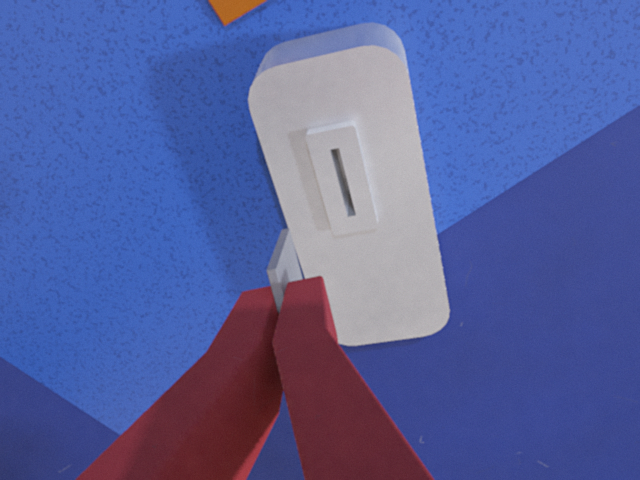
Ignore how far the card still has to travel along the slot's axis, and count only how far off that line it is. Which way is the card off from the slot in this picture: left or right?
left

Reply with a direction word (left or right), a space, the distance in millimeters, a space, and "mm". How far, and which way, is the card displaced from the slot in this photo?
left 10.4 mm

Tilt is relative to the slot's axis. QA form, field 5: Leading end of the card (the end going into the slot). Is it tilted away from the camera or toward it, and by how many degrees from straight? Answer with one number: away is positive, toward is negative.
18°

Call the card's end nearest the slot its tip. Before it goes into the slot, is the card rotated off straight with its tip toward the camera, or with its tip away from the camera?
It's rotated with its tip away from the camera.

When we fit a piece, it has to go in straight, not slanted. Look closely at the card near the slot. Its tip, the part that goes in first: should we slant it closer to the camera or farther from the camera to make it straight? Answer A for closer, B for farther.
A

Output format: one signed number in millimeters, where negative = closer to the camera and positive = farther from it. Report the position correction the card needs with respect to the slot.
-3.7

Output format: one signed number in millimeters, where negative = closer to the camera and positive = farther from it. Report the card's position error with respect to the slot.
3.7

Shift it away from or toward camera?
Toward
